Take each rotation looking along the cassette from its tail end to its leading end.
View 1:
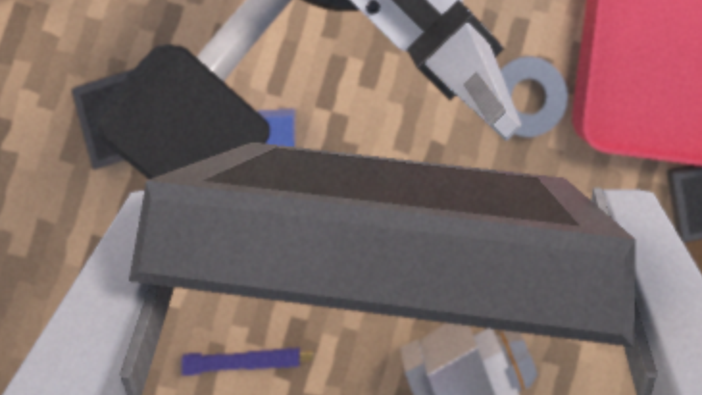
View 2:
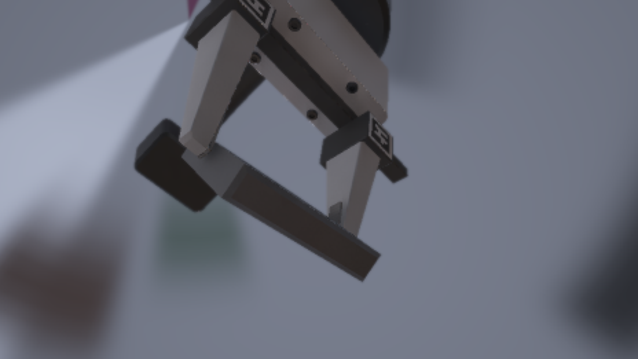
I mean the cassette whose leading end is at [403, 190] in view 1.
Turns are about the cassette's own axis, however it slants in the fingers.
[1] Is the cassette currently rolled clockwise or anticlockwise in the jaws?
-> clockwise
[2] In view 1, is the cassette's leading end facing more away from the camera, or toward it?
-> away
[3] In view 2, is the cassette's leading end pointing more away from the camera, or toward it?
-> toward
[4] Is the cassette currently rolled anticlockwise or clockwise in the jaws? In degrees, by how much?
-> clockwise, 6°
